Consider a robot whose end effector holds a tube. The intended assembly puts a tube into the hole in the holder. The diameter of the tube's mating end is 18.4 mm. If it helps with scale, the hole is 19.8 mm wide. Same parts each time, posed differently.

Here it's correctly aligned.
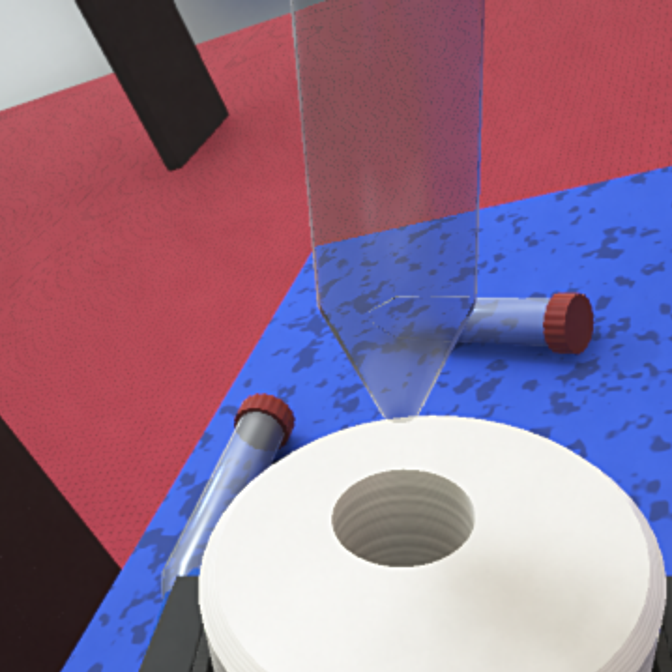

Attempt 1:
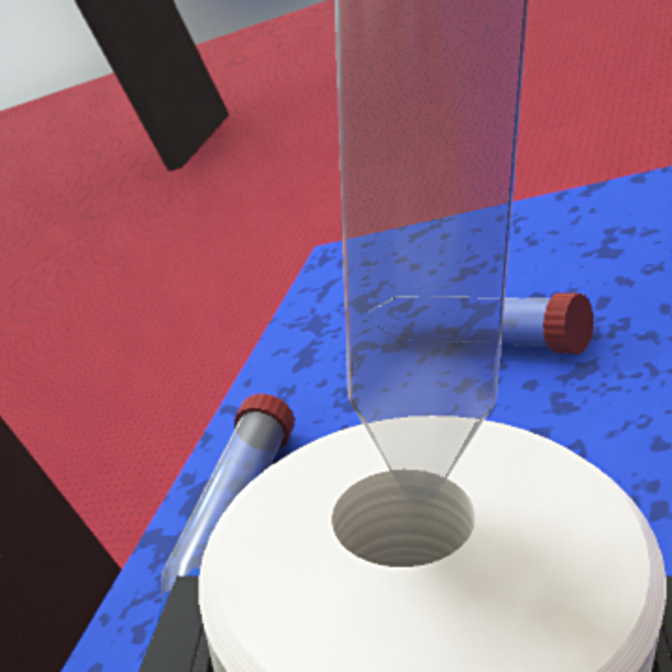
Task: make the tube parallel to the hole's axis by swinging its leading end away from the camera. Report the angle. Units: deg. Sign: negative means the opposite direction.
1
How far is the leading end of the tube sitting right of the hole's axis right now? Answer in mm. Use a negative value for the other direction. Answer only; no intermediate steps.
2
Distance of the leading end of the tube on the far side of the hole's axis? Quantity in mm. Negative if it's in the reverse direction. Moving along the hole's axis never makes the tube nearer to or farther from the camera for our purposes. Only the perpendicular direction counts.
-1

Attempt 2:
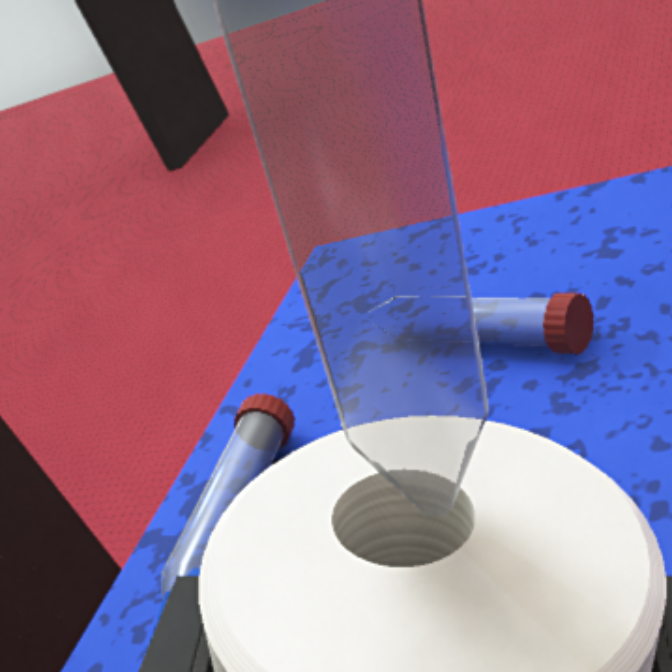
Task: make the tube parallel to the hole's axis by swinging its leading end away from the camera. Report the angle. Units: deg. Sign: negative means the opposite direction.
-4
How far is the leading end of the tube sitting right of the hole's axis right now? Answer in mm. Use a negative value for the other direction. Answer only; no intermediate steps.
5
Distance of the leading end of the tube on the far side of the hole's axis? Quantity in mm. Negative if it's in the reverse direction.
0

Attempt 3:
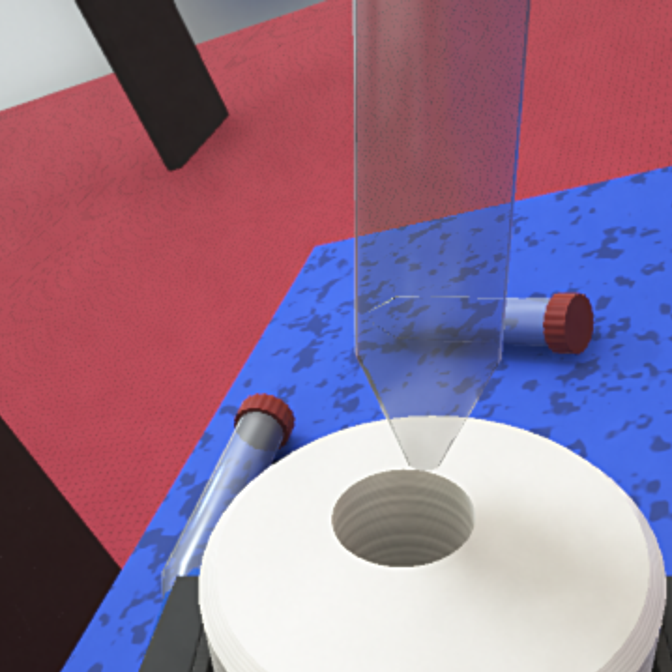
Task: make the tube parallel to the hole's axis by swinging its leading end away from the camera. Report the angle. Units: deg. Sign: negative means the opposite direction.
7
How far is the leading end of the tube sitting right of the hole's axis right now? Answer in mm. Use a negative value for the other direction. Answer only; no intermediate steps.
3
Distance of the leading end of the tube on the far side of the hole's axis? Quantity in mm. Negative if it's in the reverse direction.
3

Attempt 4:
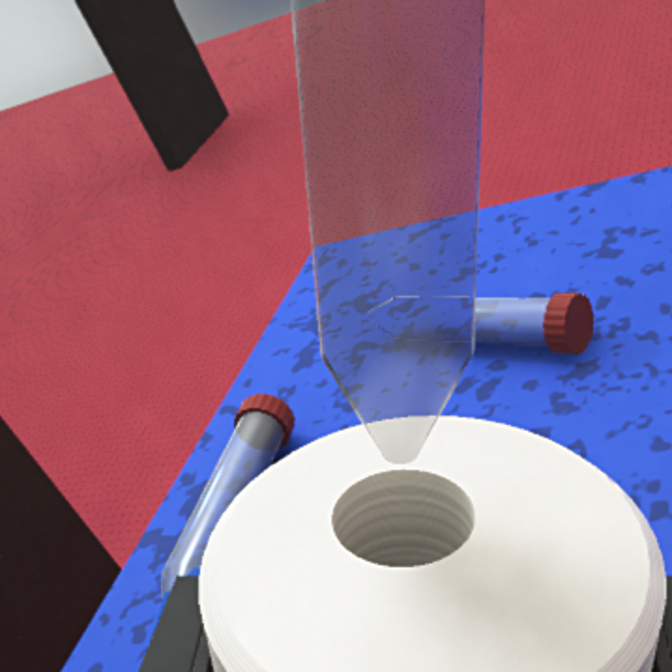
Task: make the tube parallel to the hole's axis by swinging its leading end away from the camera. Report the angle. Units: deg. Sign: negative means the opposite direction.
0
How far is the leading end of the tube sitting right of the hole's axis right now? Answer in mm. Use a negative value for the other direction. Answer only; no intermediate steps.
0
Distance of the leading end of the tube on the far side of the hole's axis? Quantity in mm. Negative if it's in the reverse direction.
0

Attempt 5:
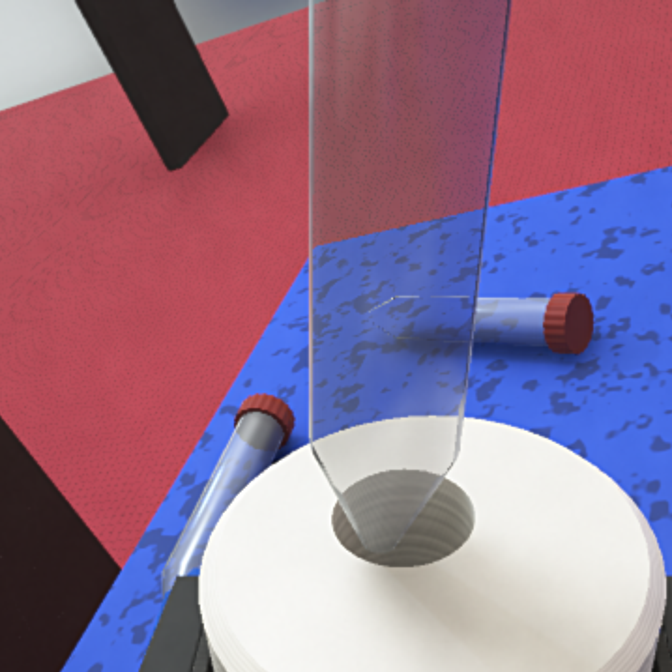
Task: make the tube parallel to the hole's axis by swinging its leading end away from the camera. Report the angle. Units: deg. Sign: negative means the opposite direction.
2
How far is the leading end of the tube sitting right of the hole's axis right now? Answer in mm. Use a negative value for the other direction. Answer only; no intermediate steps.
-3
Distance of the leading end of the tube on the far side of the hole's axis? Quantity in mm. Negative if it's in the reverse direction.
-5

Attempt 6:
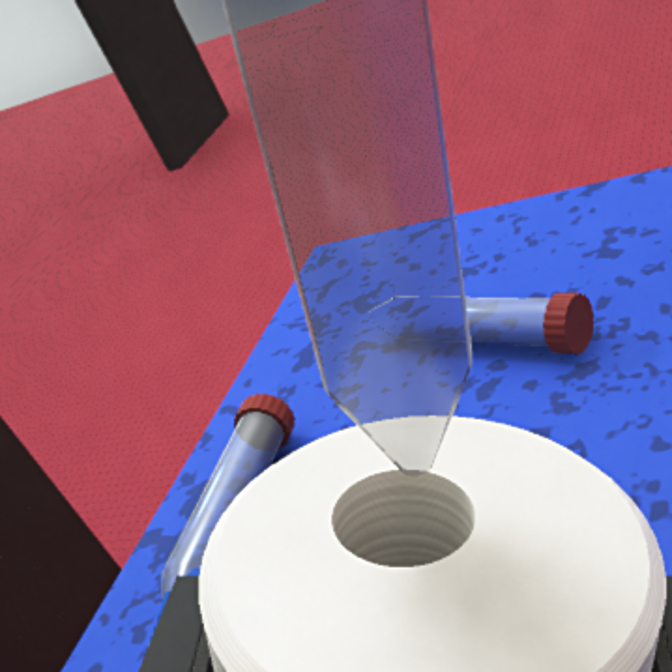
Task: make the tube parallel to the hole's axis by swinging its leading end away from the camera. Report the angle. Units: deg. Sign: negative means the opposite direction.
-3
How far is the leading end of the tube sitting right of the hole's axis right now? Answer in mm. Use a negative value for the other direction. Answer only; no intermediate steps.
2
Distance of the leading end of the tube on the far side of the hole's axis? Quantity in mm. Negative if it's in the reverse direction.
0

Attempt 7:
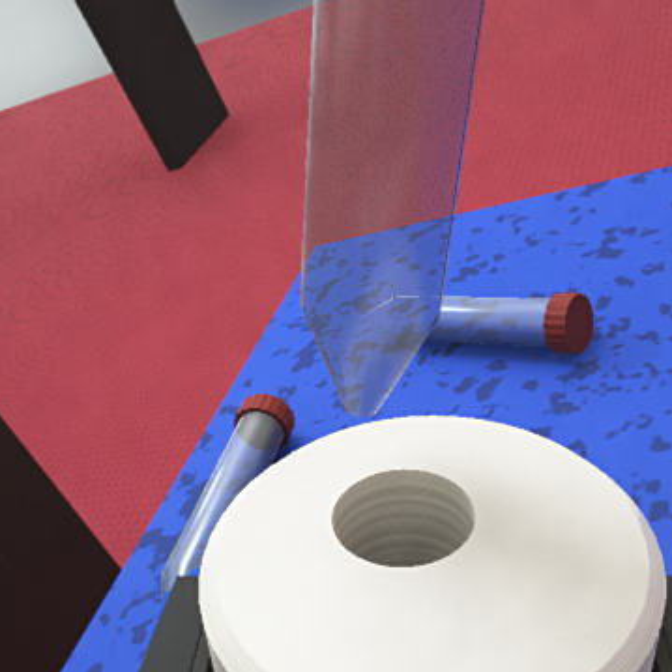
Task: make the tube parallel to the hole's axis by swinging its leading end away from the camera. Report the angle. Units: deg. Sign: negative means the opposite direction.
2
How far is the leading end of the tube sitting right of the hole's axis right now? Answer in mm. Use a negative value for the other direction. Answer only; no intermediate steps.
-5
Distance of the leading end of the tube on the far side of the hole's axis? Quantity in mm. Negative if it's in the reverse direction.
12
